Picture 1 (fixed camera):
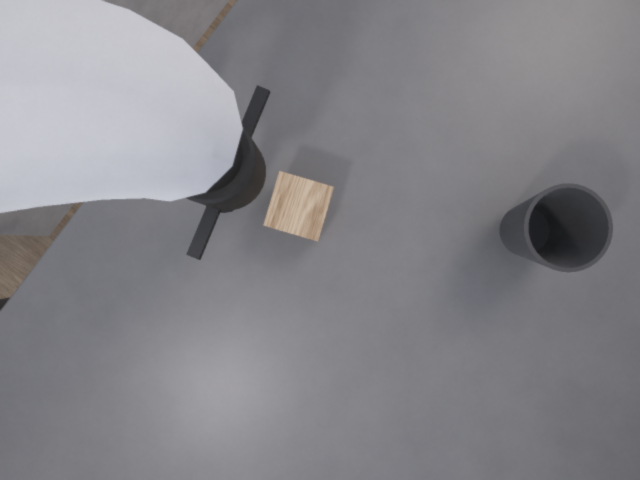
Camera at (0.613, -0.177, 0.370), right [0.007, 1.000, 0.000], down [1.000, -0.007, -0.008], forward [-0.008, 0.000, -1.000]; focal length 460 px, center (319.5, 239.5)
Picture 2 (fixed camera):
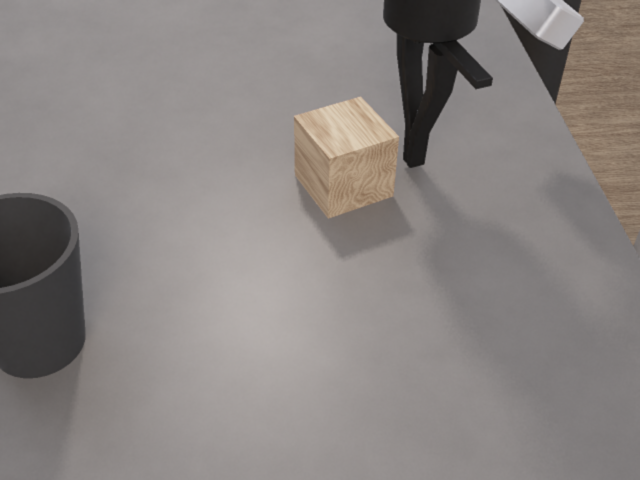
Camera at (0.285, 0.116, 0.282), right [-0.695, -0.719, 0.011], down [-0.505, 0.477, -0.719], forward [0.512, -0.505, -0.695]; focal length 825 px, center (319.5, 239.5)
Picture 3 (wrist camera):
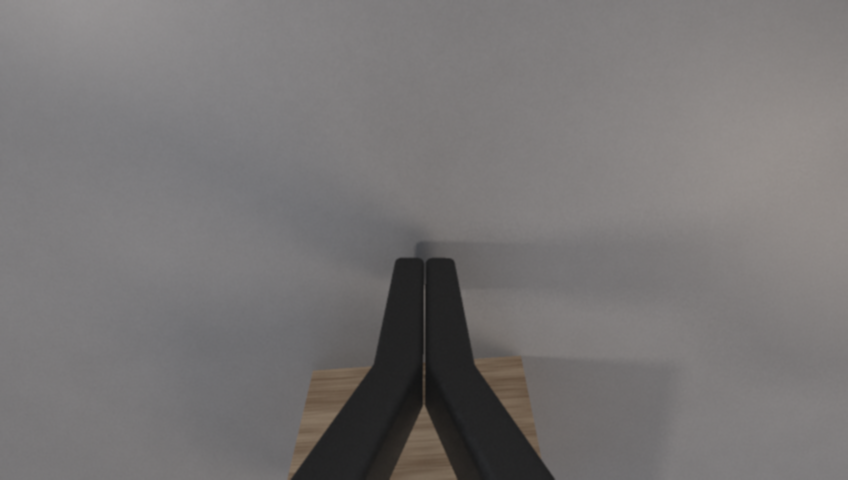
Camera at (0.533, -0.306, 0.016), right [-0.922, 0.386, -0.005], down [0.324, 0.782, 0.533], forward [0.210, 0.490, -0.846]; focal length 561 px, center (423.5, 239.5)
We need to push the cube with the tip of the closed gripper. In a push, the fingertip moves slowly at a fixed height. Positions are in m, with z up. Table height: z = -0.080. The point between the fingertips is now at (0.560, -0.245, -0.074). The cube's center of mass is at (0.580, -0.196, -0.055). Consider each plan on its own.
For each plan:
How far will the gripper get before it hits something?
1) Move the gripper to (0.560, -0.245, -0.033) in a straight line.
All the way
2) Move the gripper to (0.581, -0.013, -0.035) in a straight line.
About 0.021 m
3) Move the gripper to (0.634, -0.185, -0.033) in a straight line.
About 0.027 m
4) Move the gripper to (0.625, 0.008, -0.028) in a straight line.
About 0.021 m
